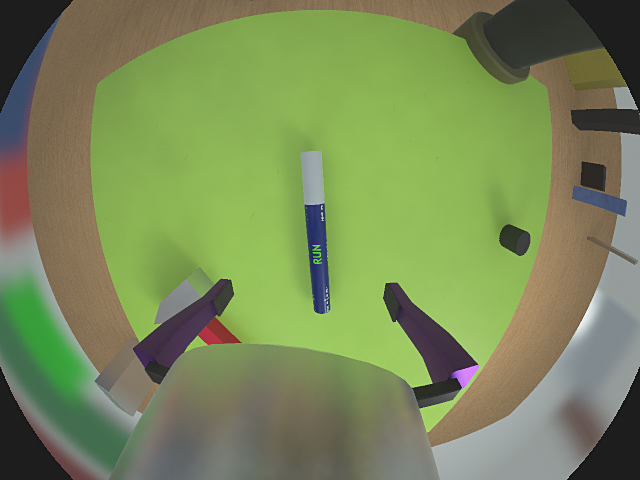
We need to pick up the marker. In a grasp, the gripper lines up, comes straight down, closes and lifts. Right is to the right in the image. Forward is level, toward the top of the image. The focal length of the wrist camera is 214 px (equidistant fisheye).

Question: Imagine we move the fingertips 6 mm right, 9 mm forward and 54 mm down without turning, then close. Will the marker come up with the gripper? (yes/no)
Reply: yes

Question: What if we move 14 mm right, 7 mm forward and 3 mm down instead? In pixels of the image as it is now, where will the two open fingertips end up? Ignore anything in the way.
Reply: (252, 276) and (404, 278)

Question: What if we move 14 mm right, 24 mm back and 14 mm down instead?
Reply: (262, 305) and (392, 306)

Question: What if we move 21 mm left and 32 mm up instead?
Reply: (183, 311) and (358, 324)

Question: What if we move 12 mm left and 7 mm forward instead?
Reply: (215, 277) and (366, 282)

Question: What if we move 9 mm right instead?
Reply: (246, 288) and (397, 290)

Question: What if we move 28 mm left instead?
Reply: (198, 284) and (340, 291)

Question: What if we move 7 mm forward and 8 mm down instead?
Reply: (235, 272) and (382, 275)

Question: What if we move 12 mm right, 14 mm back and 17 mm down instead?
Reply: (258, 292) and (390, 293)
